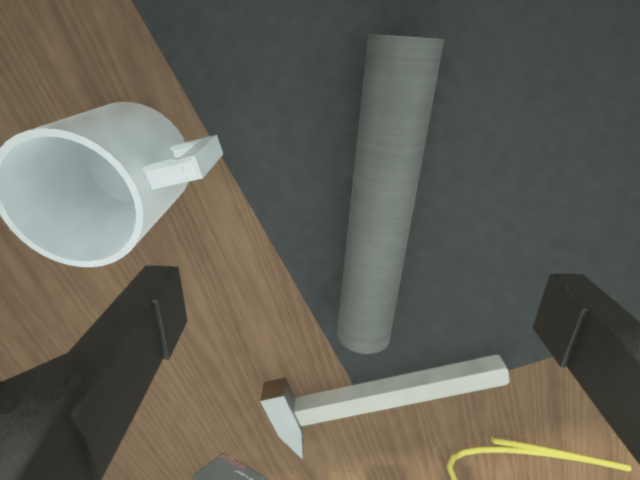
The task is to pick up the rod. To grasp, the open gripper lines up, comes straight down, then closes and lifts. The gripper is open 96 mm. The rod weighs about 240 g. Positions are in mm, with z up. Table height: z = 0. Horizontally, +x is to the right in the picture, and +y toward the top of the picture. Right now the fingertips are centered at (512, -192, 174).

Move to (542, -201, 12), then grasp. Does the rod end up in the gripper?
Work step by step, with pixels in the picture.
Open fingertips: (312, 161) and (463, 164)
Their height above the table: 12 mm
Way in: clear.
The fingers overlap it by 29 mm from their tips.
Width at the pads: 40 mm
Once gripped, the pads press on it head-on.
Weight: about 240 g
Center of mass: (380, 212), 30 mm horizontally from the middle of where it's gripped
The pads can hold that.
Answer: Yes.
